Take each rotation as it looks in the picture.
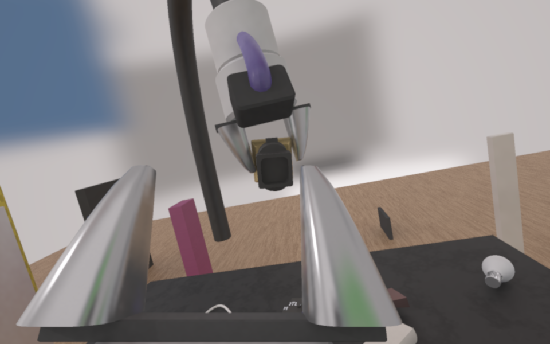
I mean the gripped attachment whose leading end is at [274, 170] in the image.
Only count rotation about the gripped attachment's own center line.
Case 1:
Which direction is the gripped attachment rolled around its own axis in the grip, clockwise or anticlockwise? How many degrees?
clockwise, 8°
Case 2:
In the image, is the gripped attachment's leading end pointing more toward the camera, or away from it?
toward
